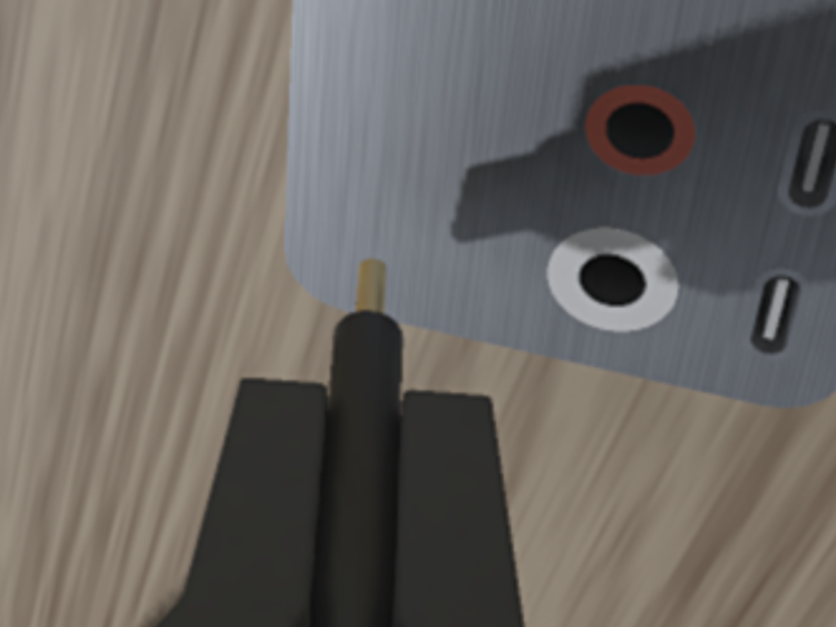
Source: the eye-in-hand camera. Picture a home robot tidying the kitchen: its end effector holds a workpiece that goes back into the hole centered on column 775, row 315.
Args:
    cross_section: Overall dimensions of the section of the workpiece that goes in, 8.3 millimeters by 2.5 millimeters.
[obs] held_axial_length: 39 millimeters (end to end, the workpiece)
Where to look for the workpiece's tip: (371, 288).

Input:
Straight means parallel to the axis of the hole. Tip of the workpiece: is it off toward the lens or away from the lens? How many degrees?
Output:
Toward the lens, 6°
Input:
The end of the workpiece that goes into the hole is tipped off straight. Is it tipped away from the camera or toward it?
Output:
toward
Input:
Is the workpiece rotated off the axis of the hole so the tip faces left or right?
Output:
Left
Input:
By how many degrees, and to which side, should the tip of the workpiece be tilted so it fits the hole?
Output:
13° to the right
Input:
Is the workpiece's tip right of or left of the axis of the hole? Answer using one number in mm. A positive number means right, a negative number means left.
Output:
-34
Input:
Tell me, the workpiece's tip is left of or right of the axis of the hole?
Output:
Left
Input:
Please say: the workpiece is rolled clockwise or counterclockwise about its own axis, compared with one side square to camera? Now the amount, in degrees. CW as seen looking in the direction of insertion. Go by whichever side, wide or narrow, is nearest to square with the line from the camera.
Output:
0°
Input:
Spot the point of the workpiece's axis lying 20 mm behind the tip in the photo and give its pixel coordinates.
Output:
(360, 474)
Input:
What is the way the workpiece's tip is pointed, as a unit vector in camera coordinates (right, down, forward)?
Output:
[0.10, -0.64, 0.76]
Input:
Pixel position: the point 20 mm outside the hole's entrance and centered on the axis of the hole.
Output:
(763, 479)
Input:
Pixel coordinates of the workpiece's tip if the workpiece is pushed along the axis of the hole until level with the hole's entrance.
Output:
(392, 236)
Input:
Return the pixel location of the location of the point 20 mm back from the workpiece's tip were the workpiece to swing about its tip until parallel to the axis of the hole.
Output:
(307, 446)
